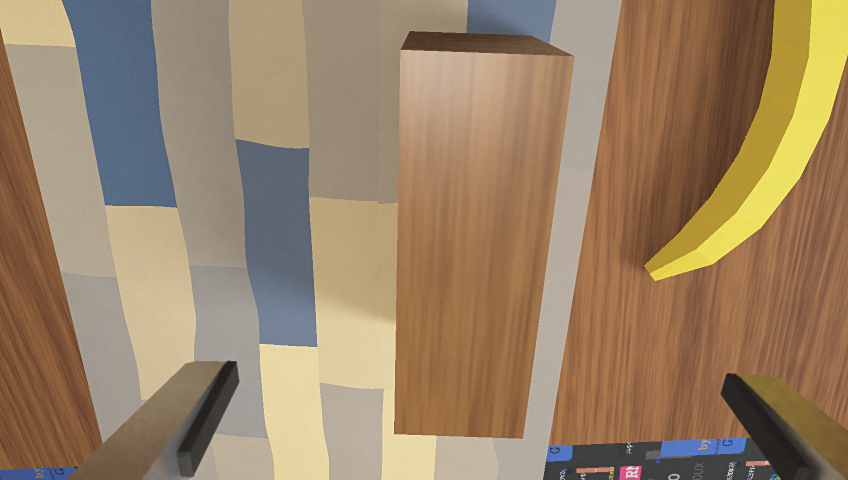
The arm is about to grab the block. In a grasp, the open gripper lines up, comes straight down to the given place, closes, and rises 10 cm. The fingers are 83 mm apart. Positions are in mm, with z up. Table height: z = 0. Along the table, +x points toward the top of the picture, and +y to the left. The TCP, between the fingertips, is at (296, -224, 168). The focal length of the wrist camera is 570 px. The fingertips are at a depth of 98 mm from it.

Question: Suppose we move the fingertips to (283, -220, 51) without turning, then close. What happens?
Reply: It's held firmly, and lifts cleanly.
